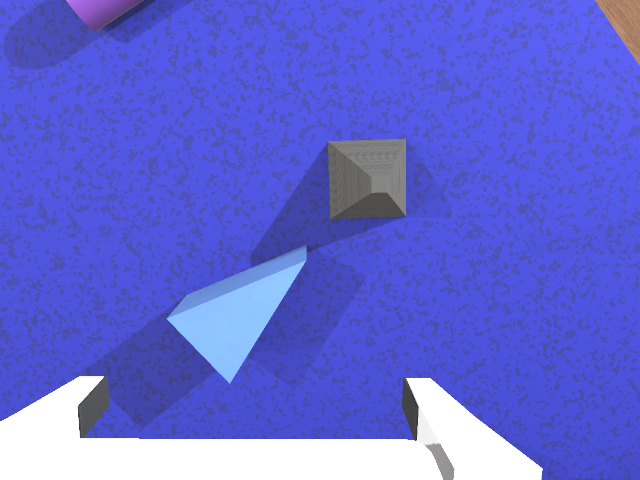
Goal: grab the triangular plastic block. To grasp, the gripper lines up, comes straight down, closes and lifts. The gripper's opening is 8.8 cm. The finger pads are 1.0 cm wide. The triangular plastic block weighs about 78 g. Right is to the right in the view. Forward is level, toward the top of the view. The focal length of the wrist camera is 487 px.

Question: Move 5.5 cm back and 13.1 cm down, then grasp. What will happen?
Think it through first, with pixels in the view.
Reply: Open fingertips: [206, 370] and [357, 371]
Their height above the table: 3.0 cm
Way in: clear.
The fingers overlap it by 1.4 cm from their tips.
They only catch its edge, so the first finger pushes it aside.
Answer: A finger catches its edge, and pushes it aside.

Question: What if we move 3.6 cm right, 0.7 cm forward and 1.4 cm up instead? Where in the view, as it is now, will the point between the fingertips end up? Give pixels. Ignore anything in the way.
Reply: [385, 390]

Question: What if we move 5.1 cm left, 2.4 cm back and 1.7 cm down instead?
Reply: [112, 435]

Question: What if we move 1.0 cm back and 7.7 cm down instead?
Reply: [274, 330]

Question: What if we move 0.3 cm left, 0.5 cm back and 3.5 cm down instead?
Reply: [258, 359]

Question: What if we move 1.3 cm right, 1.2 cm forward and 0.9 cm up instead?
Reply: [298, 367]

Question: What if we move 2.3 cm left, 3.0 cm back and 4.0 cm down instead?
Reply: [208, 414]

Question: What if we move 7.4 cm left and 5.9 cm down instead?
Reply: [94, 324]
